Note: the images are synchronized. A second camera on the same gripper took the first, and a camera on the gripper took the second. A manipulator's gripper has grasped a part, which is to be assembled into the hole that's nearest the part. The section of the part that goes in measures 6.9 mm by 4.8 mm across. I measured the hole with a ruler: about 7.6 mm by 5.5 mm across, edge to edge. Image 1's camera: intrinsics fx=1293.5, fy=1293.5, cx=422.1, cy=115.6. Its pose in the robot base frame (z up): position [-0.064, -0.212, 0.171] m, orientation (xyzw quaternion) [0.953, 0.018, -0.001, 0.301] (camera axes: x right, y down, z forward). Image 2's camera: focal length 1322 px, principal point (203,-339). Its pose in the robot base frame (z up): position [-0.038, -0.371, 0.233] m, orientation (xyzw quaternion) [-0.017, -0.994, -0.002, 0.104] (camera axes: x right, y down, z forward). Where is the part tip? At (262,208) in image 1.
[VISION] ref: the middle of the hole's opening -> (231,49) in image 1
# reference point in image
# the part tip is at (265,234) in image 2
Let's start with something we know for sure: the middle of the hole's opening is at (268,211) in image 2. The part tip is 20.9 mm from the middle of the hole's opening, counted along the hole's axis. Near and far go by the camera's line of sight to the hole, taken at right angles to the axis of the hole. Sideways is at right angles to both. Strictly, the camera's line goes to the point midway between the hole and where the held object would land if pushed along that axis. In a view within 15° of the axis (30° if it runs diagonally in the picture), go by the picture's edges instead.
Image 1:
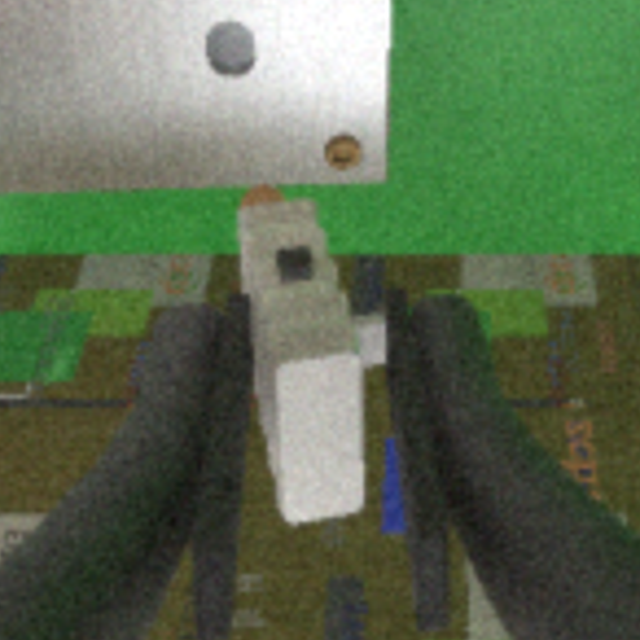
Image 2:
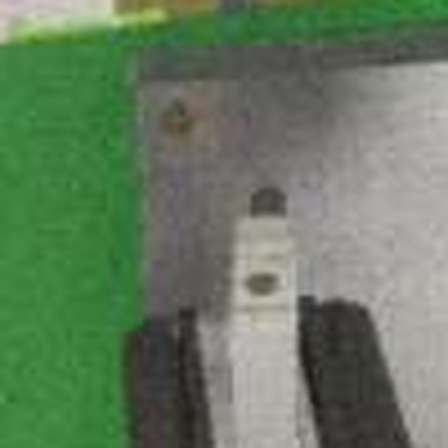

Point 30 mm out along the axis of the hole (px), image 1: (218,220)
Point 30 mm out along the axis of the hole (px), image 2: (308,313)
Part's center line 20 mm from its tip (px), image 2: (265,327)
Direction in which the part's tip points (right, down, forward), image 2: [0.04, -0.10, 0.99]
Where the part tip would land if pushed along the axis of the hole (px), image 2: (241,171)
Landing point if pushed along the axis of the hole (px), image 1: (266,94)
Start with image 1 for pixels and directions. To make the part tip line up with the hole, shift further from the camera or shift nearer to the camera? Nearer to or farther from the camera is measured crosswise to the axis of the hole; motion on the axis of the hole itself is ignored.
Nearer
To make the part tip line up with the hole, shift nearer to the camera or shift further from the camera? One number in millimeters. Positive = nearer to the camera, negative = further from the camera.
5.8
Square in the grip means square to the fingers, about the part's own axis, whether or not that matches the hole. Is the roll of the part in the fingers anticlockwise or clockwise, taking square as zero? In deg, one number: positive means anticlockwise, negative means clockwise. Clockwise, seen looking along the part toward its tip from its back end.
0.4
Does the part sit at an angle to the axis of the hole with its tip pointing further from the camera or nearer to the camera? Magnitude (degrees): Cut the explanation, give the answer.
6.1° further
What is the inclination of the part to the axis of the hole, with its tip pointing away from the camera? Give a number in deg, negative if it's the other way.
6.1
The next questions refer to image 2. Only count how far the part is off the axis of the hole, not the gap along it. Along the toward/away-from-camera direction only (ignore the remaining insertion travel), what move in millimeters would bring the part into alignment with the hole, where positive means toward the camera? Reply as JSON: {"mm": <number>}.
{"mm": -7.0}
